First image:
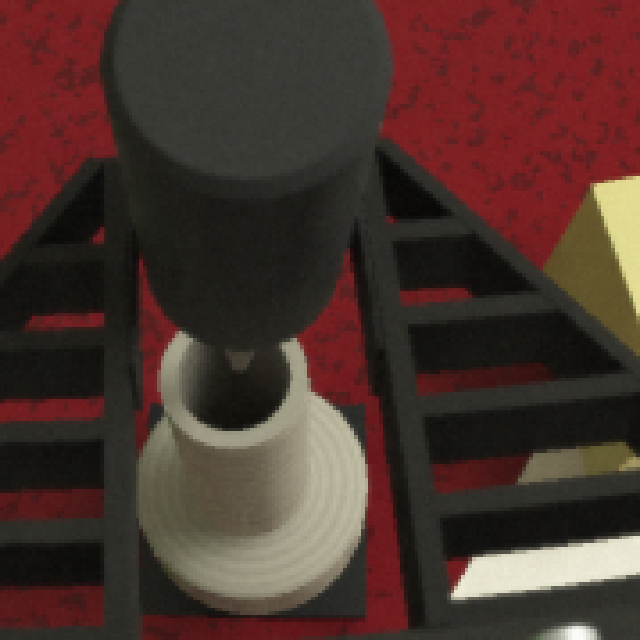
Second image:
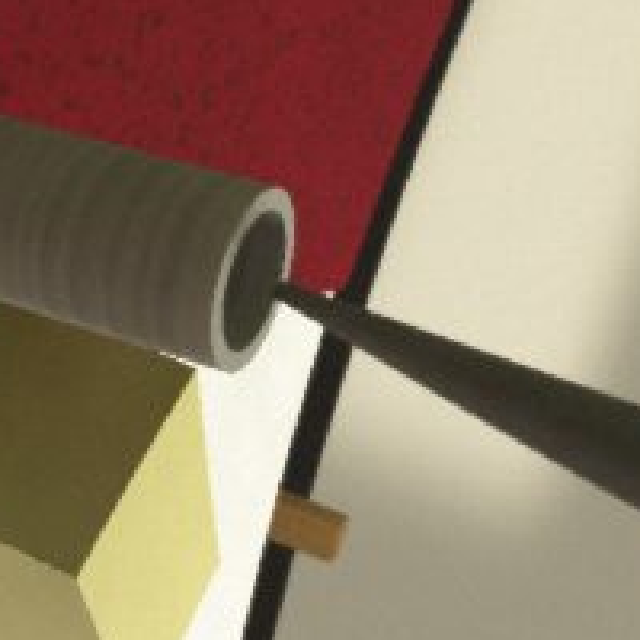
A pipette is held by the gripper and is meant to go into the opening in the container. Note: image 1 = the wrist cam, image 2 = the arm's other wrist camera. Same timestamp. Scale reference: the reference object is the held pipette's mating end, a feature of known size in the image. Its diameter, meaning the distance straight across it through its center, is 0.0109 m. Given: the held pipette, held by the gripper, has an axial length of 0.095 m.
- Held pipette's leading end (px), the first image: (239, 363)
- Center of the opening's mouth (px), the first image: (233, 377)
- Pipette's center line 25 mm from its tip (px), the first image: (241, 318)
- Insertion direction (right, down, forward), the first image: [0.11, 0.57, 0.82]
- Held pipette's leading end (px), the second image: (279, 289)
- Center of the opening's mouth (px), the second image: (255, 281)
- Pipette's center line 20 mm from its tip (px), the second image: (441, 365)
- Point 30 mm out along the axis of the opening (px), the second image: (523, 357)
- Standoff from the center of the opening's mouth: 2.4 mm
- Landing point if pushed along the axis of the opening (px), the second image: (259, 283)
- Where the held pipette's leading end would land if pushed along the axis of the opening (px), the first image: (240, 370)

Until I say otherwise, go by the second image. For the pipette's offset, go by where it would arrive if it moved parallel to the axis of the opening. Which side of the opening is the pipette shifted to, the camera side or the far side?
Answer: The far side, 1.4 mm.

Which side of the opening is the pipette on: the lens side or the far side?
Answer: the far side

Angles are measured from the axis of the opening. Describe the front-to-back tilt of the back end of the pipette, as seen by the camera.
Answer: Leaning toward the camera

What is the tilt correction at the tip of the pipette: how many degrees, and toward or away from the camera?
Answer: 5° toward the camera

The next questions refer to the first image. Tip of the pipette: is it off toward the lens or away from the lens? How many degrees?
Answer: Away from the lens, 9°
